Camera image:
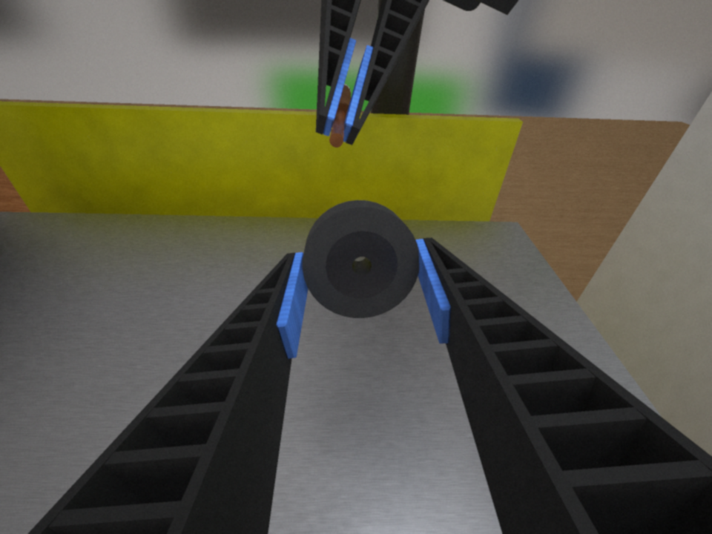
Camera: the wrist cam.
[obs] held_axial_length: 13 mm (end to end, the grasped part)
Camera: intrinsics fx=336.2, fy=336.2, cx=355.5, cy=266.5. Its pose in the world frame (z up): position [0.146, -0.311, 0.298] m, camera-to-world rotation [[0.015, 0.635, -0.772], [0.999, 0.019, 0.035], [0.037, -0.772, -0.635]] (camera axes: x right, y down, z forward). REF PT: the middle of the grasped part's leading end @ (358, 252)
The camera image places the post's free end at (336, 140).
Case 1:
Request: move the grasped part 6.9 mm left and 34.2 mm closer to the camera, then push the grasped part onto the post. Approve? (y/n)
No. Tilt the grasped part's rear end 3.1° left and 11.5° farther from the camera, pivoting on its leading end. Then make that move, and guide it straight on.
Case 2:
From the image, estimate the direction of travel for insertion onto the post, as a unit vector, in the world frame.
[-0.99, 0.00, -0.13]
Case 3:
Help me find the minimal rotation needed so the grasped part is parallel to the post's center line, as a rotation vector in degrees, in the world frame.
[0, 12, -3]
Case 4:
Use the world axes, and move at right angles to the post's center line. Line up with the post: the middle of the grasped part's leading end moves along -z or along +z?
+z
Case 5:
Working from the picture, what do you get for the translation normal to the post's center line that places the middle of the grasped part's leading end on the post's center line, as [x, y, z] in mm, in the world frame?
[-4.3, -7.6, 33.7]
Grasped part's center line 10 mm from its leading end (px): (361, 263)
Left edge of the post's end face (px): (329, 140)
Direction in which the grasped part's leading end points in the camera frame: [-0.08, -0.35, 0.93]
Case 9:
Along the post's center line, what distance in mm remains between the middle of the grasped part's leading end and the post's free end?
Unclear from nearly end-on: roughly 0 to 10 mm. A side view would settle it.
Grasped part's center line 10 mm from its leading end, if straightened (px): (359, 269)
